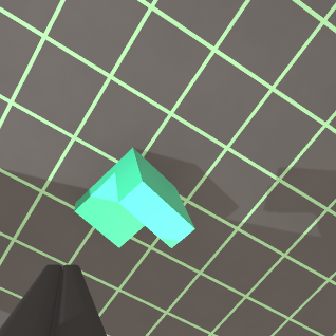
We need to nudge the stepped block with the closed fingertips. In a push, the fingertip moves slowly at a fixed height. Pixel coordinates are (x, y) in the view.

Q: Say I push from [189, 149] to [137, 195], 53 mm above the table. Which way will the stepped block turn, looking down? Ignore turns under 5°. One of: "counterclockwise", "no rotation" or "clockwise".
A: counterclockwise
